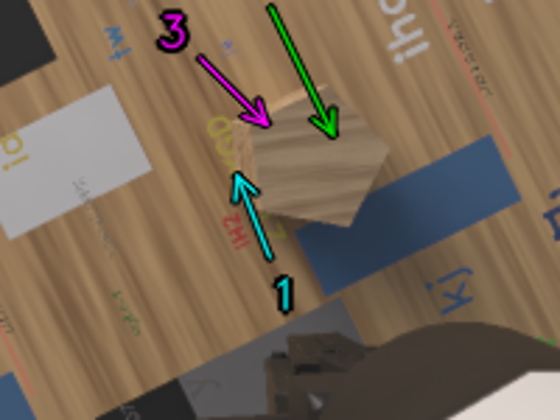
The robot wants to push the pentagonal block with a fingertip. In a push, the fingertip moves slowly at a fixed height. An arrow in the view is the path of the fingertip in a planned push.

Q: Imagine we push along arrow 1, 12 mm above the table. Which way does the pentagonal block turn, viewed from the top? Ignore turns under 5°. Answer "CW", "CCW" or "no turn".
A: CW
